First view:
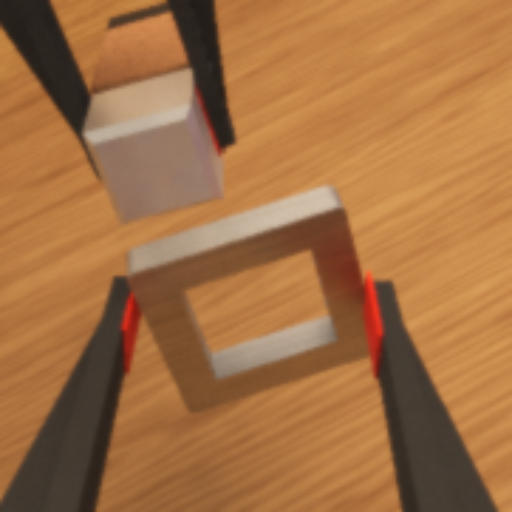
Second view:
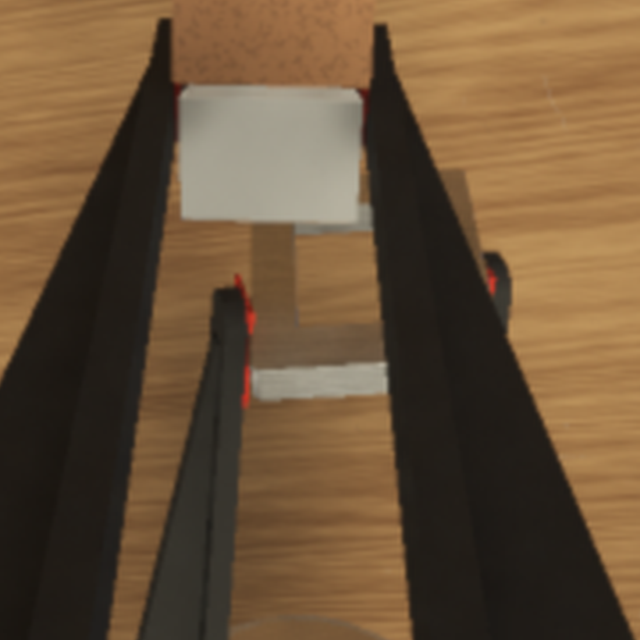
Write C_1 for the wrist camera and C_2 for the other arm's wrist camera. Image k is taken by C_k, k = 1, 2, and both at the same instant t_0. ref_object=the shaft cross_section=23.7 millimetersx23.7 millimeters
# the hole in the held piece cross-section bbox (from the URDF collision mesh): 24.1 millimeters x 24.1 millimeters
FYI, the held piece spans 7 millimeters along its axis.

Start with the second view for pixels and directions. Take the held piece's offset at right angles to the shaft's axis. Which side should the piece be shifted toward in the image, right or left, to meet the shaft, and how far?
Left, 15.5 mm
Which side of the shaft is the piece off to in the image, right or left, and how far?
Right, 15.5 mm
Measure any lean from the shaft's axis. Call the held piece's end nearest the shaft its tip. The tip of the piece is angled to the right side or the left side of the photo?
It is angled to the left side.
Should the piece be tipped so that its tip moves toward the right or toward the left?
Its tip should move toward the right.
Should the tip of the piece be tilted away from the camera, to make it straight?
Yes
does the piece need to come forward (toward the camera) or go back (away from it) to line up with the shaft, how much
forward, 16.3 mm
